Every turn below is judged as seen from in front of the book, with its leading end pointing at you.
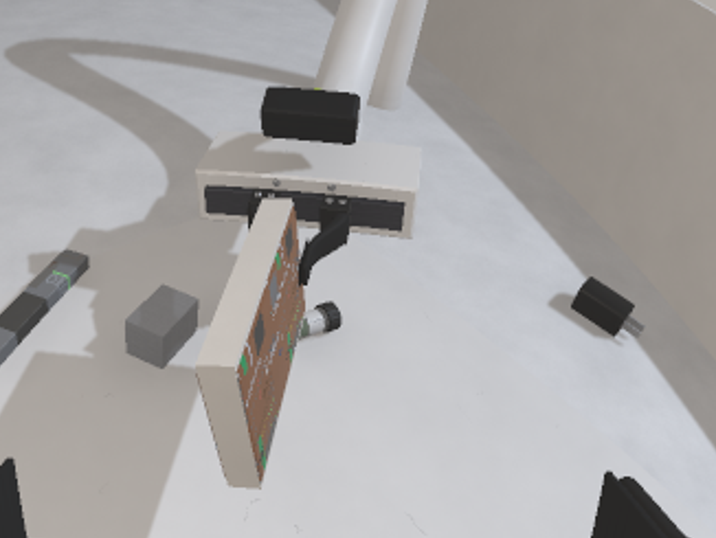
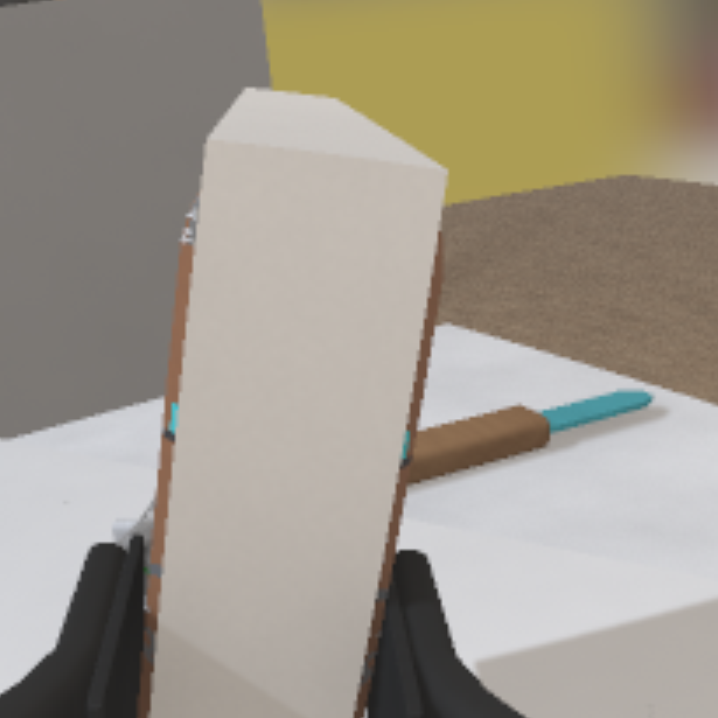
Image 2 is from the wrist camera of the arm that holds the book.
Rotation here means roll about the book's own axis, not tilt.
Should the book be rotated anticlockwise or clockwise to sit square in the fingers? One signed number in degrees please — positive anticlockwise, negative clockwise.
-6
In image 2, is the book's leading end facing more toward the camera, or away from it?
away
